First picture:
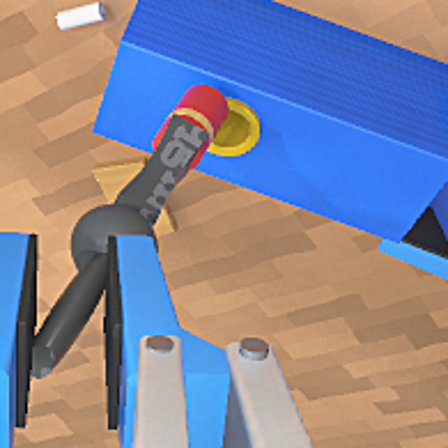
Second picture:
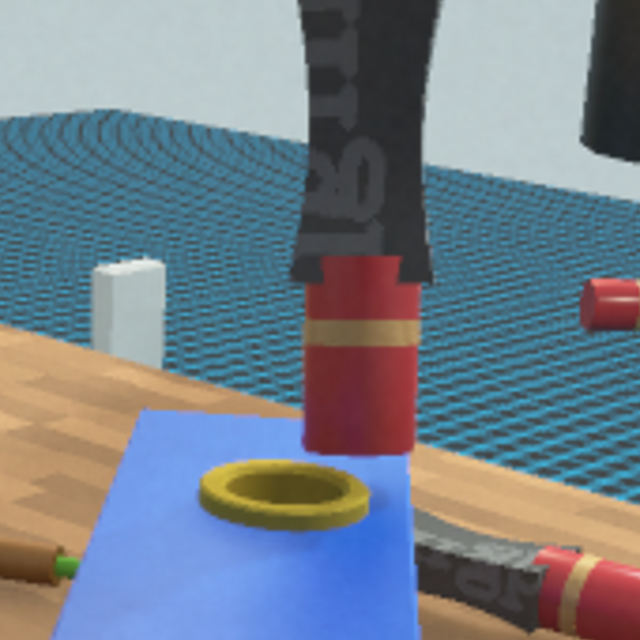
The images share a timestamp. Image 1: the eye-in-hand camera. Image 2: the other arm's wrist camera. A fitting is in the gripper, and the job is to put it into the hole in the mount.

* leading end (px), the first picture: (206,103)
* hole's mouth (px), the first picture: (224,130)
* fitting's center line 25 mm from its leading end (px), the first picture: (171,157)
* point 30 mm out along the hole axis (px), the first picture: (208,201)
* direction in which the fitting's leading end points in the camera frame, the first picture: [0.43, -0.61, 0.67]
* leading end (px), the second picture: (358,451)
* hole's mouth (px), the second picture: (284,483)
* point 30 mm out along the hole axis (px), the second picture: (304,213)
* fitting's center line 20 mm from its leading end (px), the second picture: (363,275)
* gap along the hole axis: 2.0 mm
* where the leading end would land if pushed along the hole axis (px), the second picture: (356,468)
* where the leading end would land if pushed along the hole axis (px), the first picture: (207,99)
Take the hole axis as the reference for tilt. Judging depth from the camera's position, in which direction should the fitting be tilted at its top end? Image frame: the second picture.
Toward the camera's position
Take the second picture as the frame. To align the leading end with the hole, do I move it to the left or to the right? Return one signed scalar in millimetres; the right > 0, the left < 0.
-8.3
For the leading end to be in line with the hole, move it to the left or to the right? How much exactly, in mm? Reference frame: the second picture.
8.3 mm left
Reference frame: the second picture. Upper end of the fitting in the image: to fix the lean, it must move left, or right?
right
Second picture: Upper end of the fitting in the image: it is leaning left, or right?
left
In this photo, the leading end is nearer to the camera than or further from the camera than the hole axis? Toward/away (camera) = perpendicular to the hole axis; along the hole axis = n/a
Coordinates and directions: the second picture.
further
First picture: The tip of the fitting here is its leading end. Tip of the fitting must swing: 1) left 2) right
1
